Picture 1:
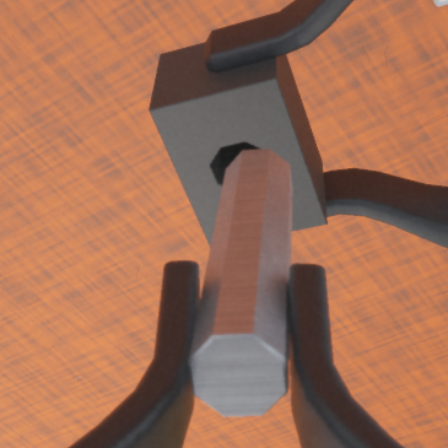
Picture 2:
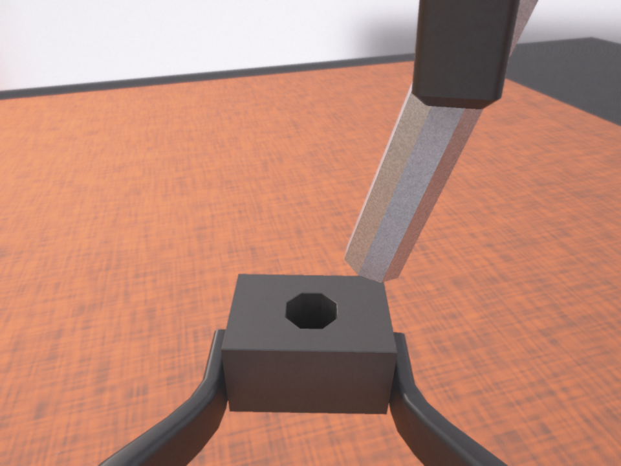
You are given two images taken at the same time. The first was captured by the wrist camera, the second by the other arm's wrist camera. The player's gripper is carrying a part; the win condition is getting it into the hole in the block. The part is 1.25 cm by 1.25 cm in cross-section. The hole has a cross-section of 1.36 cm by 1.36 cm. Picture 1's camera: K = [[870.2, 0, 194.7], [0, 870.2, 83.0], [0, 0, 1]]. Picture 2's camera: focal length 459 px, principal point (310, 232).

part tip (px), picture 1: (259, 178)
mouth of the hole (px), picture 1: (242, 168)
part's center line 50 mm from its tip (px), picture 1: (243, 325)
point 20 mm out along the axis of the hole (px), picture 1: (239, 228)
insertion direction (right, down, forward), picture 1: [0.07, -0.54, 0.84]
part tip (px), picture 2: (371, 262)
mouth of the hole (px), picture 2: (311, 309)
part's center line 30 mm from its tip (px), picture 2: (425, 143)
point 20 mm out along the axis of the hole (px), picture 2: (312, 248)
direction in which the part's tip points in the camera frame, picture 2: [-0.26, 0.78, 0.57]
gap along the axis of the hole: 22 mm
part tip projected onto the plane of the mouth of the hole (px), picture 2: (363, 333)
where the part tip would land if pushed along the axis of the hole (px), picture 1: (260, 113)
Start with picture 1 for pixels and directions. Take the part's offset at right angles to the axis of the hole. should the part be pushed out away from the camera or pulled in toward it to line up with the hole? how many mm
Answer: pushed out away from the camera, 15 mm
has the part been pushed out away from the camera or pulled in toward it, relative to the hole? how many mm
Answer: pulled in toward the camera, 15 mm
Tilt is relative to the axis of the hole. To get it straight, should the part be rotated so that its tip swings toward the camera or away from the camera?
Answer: Toward the camera
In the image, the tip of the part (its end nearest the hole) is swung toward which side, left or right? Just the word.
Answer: right
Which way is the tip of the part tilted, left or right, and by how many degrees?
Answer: Right, 2 degrees
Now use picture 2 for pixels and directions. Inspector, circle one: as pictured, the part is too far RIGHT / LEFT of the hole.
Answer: Right
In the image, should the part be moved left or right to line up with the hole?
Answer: Left
